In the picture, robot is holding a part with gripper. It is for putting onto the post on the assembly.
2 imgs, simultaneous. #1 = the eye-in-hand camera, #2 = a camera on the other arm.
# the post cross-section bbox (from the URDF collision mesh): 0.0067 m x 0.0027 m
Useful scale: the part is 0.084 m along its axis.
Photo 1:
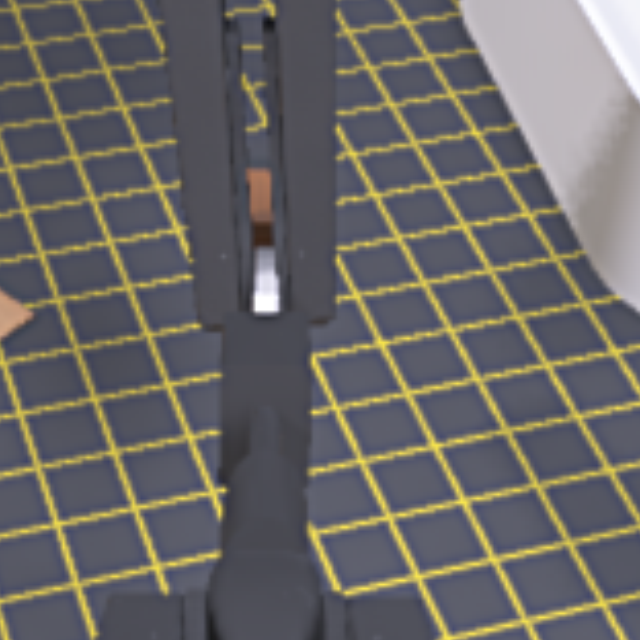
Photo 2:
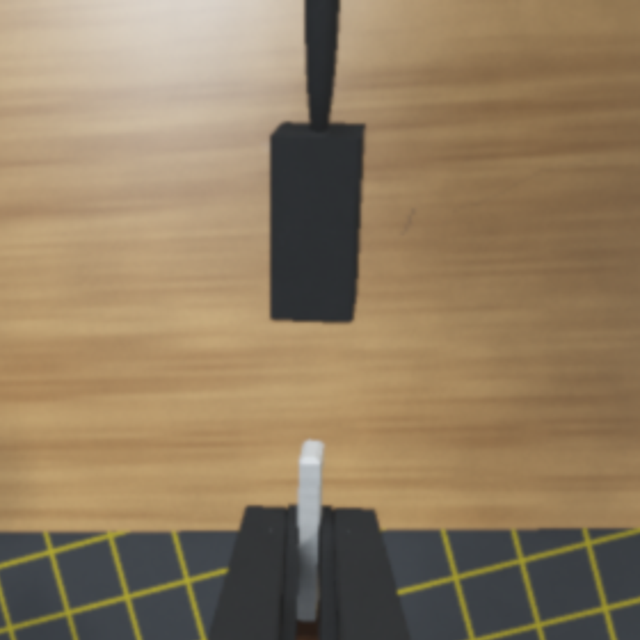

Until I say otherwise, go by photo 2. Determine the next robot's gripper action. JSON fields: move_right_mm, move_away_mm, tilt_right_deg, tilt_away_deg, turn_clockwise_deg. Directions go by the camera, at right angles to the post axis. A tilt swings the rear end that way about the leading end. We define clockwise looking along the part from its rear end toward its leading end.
{"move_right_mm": 0.0, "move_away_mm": 0.0, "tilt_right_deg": 0, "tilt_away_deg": 0, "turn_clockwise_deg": 0}
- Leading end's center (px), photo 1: (265, 369)
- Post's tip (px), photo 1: (265, 323)
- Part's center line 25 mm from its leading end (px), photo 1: (264, 442)
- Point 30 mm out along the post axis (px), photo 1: (265, 399)
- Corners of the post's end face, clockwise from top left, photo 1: (260, 302), (271, 302), (270, 343), (259, 343)
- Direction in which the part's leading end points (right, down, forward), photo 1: [0.03, -0.46, 0.89]
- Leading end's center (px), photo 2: (315, 306)
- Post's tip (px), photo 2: (311, 448)
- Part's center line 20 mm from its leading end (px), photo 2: (319, 132)
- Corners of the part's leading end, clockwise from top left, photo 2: (281, 290), (357, 293), (353, 324), (268, 321)
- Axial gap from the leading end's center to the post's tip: 0.0191 m
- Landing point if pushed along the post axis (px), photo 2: (311, 448)
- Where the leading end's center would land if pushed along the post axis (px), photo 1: (265, 323)
